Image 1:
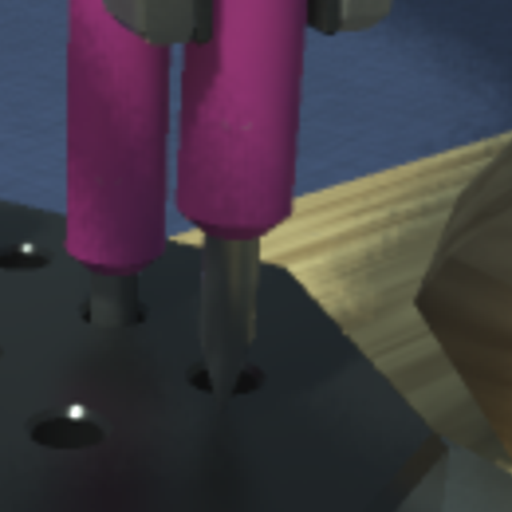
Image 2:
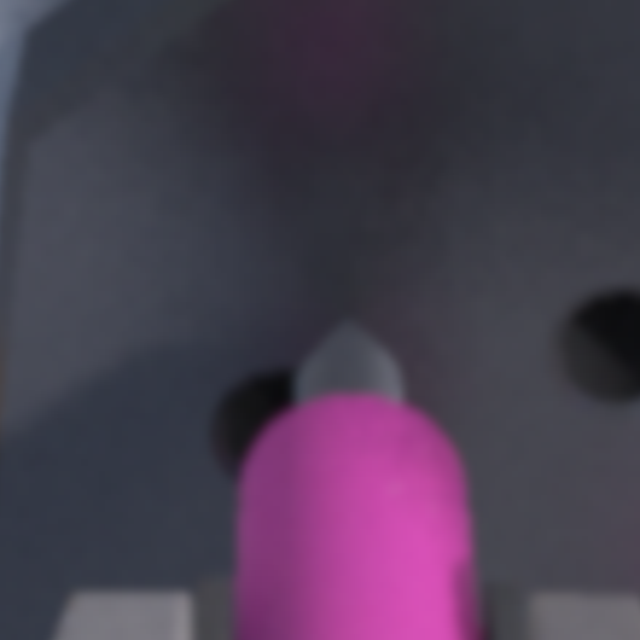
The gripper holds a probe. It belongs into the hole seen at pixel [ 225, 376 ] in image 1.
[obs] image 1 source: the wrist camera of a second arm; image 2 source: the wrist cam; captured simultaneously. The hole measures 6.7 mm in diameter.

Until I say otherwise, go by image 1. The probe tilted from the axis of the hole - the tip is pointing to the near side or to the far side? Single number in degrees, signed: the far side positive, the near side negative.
0

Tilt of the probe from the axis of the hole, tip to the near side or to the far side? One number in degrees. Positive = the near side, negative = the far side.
0

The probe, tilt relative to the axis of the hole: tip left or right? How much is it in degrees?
left, 1°

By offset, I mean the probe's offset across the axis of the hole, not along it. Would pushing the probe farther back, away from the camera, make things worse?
No

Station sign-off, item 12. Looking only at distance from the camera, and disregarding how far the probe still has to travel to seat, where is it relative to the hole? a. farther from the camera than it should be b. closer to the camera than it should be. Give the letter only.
b

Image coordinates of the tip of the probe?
(221, 409)

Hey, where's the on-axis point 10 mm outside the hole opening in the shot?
(229, 283)

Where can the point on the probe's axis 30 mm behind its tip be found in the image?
(240, 107)

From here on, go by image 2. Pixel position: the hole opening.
(283, 434)

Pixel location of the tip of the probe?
(347, 325)

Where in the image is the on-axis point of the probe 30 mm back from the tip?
(355, 589)

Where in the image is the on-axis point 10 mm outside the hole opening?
(285, 517)

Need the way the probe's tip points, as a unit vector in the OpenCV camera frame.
[0.02, -0.44, 0.90]

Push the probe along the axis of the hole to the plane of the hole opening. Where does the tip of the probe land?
(347, 324)

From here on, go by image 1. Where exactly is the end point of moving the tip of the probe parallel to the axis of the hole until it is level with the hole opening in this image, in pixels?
(221, 410)
